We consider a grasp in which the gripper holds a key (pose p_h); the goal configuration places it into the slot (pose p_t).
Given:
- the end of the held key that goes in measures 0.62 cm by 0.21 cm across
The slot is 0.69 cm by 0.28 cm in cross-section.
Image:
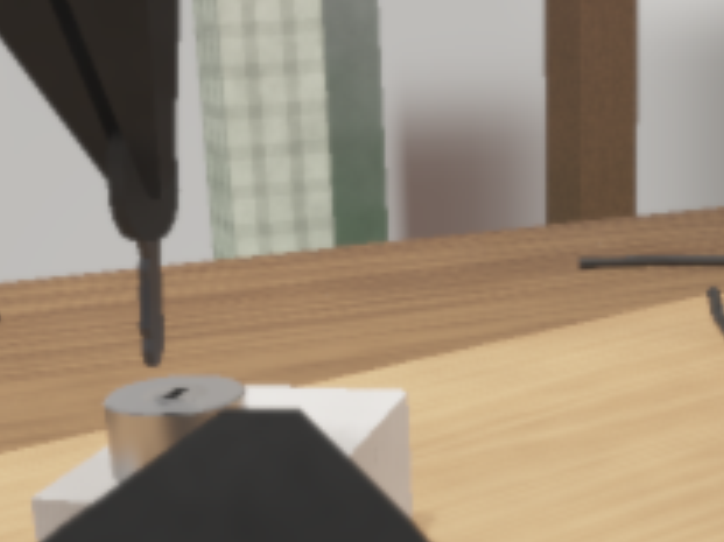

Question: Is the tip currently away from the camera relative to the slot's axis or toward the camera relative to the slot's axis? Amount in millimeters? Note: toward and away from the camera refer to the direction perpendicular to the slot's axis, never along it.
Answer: Can't tell exactly from this view: somewhere between 7.0 mm toward and 4.0 mm away. A closer look or another angle would help.
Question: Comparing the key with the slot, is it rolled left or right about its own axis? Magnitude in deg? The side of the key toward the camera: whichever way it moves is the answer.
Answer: Hard to tell from this view: somewhere between 41° left and 7° right. I'd look again from closer, or from another side.
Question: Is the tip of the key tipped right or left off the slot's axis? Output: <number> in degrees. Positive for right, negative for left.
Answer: -3
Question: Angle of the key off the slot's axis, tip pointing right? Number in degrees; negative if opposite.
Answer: -3
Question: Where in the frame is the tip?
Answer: (152, 365)
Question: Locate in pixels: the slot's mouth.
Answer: (175, 393)
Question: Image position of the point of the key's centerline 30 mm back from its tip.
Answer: (145, 198)
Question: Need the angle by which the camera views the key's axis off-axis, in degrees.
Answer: 81°
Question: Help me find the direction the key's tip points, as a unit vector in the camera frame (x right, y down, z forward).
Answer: [0.02, 0.98, 0.19]
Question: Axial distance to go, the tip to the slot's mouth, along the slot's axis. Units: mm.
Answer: 5.1 mm
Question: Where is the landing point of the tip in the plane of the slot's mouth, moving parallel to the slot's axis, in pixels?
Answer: (155, 392)
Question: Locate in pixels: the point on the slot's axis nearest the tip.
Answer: (172, 366)
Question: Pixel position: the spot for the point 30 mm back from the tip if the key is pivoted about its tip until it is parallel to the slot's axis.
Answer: (136, 199)
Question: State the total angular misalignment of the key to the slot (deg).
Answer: 6°
